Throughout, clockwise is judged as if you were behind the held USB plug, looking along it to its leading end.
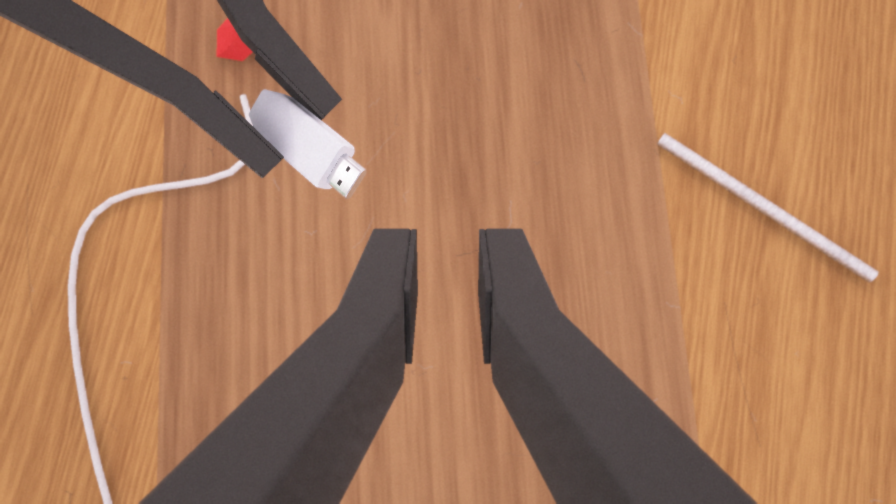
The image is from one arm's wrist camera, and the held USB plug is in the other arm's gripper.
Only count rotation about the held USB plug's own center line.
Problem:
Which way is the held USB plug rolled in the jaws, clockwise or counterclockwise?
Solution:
Clockwise
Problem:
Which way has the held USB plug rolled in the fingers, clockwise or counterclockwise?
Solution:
Clockwise
